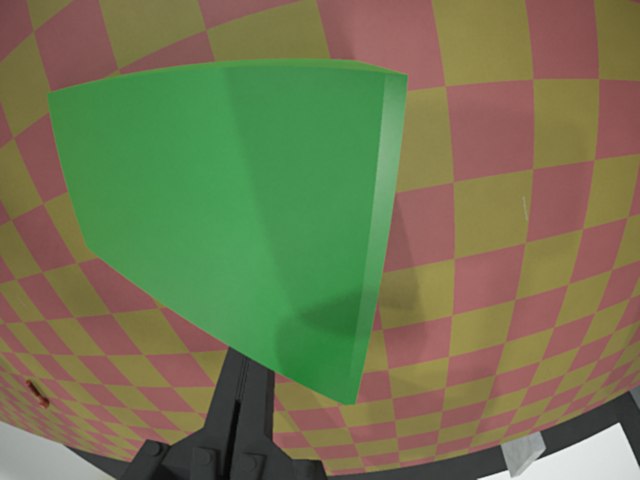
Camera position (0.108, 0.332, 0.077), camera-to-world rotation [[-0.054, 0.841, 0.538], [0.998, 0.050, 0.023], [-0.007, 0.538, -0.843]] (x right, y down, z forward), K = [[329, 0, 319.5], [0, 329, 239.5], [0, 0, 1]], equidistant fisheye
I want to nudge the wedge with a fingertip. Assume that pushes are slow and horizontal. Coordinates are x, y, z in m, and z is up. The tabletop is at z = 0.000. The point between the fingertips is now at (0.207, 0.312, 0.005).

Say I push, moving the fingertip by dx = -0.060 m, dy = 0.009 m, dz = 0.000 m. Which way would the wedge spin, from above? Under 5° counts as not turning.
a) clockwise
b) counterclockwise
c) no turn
b

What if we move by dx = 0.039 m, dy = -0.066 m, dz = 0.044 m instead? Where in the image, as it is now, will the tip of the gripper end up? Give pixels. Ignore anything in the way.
(103, 466)

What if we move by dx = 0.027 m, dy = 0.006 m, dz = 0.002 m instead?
(273, 401)

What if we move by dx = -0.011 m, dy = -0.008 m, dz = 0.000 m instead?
(228, 339)
